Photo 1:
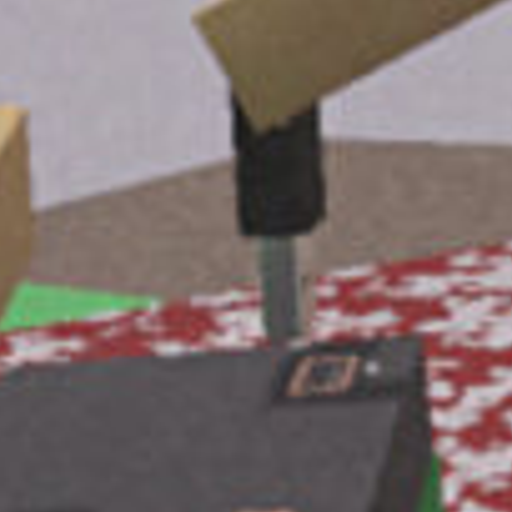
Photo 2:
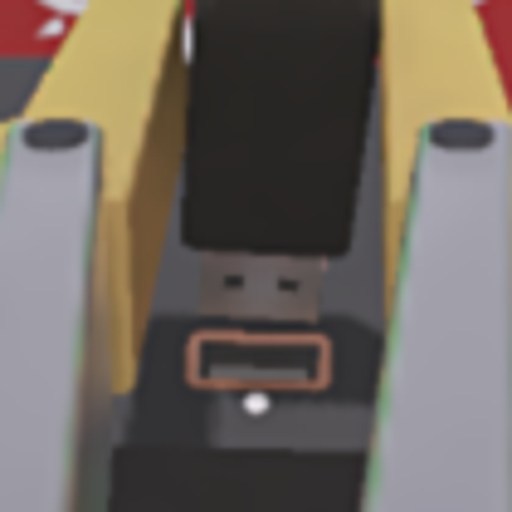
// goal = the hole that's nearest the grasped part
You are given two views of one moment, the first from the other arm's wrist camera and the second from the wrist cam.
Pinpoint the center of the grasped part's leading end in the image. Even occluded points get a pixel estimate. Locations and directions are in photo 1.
(291, 332)
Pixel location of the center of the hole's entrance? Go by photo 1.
(324, 374)
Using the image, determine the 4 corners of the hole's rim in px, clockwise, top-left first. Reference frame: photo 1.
(311, 361), (351, 358), (338, 388), (296, 391)
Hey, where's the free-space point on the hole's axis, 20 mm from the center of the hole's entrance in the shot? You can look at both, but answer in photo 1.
(305, 203)
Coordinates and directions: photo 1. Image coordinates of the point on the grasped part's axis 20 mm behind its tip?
(279, 158)
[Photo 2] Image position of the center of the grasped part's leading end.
(258, 300)
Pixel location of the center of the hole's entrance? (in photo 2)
(258, 361)
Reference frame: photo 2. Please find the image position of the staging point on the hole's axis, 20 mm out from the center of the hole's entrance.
(259, 227)
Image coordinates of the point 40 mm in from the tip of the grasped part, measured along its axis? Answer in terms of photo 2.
(287, 14)
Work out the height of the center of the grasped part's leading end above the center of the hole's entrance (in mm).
5 mm
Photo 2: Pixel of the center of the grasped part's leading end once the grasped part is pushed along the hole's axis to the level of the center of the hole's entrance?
(258, 334)
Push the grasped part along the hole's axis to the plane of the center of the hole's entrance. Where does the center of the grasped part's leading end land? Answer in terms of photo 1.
(296, 377)
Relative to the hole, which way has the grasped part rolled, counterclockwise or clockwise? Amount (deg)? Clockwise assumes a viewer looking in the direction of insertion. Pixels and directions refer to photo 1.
0°
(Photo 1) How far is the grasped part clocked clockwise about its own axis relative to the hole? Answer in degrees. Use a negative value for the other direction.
0
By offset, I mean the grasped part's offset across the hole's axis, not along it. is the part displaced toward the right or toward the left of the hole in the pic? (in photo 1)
toward the left
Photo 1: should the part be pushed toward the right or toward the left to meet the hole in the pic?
toward the right
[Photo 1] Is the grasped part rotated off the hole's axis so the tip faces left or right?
left
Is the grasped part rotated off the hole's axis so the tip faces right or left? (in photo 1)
left
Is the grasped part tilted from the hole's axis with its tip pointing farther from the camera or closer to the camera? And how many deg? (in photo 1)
closer, 3°
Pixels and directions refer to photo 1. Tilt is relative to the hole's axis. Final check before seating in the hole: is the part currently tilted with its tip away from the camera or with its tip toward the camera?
It is tilted with its tip 3° toward the camera.
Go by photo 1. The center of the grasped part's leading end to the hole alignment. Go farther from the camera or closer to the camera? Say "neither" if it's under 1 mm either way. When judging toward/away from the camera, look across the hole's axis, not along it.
neither
